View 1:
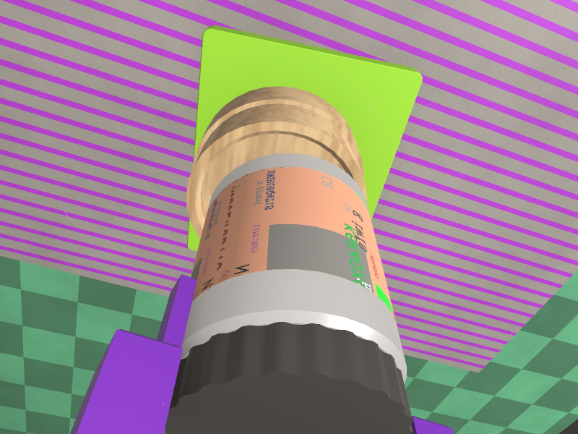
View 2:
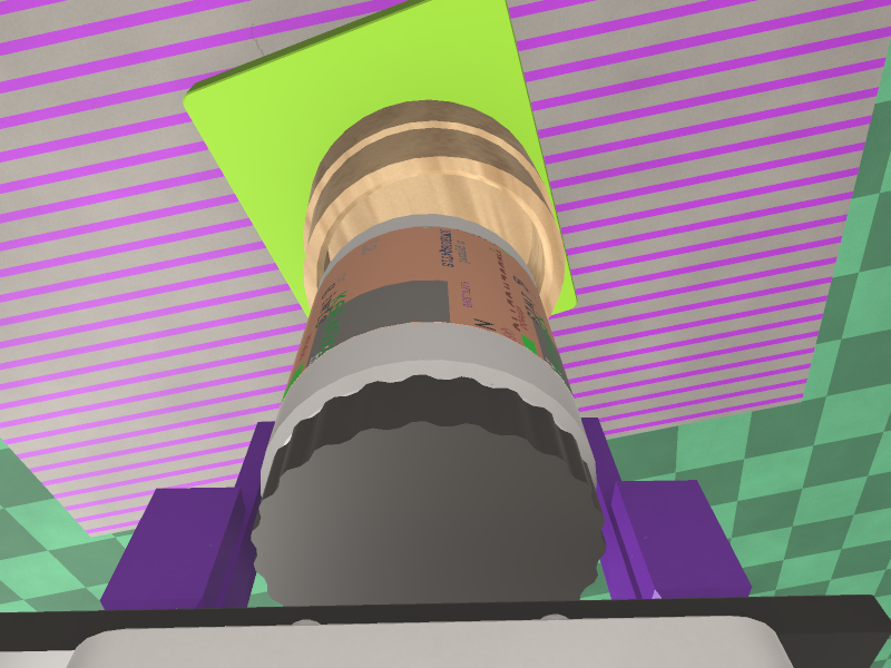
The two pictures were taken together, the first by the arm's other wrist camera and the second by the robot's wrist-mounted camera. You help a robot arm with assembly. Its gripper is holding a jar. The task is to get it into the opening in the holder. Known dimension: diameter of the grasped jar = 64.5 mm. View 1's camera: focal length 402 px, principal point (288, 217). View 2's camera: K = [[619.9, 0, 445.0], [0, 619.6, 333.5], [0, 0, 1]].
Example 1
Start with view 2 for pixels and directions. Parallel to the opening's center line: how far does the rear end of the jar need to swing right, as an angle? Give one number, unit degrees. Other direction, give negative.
+3.0
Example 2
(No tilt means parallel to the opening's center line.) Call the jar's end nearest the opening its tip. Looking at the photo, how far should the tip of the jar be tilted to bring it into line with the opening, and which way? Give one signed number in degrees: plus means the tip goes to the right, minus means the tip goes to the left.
-3.0°
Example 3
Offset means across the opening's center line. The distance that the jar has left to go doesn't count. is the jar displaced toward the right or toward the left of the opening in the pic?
toward the left
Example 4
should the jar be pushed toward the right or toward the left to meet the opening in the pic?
toward the right
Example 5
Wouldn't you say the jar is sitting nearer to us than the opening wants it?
No
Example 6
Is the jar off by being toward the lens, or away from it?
Away from the lens, 4 mm.
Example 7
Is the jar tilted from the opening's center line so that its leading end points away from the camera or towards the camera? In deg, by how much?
Away, 6.1 degrees
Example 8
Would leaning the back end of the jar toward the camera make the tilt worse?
Yes
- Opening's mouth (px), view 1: (276, 208)
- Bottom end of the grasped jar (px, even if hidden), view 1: (288, 219)
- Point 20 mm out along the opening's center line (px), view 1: (275, 235)
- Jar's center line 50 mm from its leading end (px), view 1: (287, 322)
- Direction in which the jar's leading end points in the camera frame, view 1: [0.00, -0.64, 0.77]
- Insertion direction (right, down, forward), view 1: [0.01, -0.54, 0.84]
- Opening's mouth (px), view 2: (436, 282)
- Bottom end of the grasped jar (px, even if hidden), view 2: (428, 317)
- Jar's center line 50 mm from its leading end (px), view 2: (429, 430)
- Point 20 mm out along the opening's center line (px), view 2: (442, 321)
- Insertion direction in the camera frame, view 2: [-0.09, -0.60, 0.79]
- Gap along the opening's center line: 12 mm
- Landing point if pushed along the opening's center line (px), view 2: (425, 294)
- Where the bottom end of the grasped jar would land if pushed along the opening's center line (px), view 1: (288, 204)
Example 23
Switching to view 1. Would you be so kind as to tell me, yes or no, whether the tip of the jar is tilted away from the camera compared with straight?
No
